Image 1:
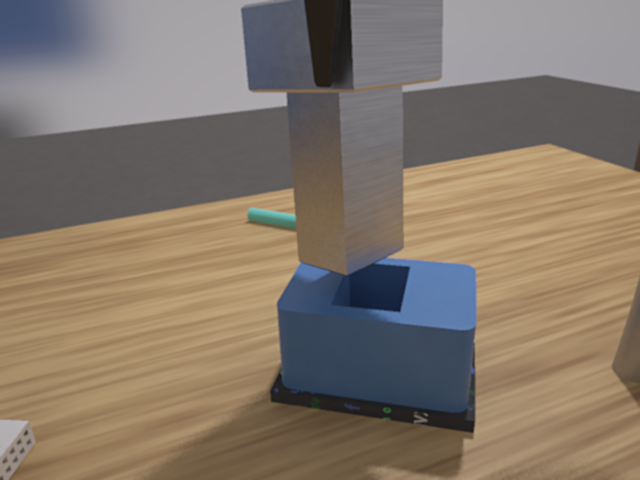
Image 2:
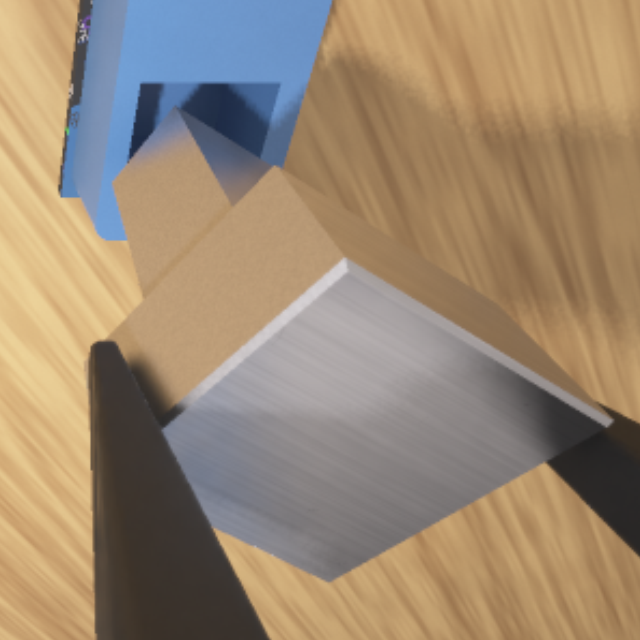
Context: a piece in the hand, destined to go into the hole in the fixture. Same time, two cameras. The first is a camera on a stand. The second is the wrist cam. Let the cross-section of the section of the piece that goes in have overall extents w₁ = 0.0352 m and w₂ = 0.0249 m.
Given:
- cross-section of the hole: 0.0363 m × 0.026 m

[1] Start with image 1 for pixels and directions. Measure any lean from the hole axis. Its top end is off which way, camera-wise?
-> Away from the camera.
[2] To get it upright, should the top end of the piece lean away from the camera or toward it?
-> toward
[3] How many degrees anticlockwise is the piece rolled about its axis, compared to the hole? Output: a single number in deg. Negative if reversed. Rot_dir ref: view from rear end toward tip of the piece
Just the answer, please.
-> -29
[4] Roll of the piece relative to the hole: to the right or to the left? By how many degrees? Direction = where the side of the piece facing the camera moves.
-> left, 29 degrees
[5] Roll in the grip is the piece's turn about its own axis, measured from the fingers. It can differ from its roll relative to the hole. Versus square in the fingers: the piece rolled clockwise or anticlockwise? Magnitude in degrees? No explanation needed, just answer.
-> clockwise, 29 degrees
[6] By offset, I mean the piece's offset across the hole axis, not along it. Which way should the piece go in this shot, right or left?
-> It should go right.
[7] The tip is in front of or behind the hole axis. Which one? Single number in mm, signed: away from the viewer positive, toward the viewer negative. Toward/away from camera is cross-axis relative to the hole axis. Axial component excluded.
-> 4
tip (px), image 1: (352, 257)
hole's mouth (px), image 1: (372, 284)
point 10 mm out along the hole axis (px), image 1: (373, 262)
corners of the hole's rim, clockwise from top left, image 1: (349, 261), (410, 266), (400, 312), (330, 305)
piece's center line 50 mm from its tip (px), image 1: (347, 130)
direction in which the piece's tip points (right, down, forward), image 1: [0.06, 0.95, 0.32]
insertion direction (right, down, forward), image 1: [0.03, 0.90, 0.43]
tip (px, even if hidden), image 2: (195, 176)
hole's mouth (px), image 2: (200, 131)
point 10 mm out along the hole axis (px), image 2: (213, 144)
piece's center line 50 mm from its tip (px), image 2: (250, 283)
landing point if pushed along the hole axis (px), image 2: (183, 162)
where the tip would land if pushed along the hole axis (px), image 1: (352, 279)
